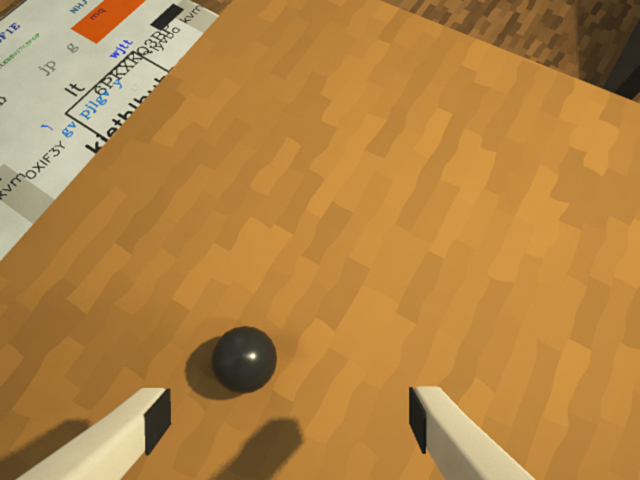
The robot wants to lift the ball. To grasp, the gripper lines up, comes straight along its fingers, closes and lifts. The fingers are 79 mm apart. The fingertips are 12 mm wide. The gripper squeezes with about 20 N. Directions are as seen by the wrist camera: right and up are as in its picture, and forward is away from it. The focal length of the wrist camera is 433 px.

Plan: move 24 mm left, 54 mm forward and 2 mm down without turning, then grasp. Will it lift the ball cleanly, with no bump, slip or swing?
Yes

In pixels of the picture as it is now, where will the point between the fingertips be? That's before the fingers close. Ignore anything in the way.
[244, 365]

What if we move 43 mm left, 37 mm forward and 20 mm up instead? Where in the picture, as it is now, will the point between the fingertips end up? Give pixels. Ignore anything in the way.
[194, 323]

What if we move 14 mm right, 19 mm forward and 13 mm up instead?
[331, 351]

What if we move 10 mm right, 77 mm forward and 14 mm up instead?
[320, 321]
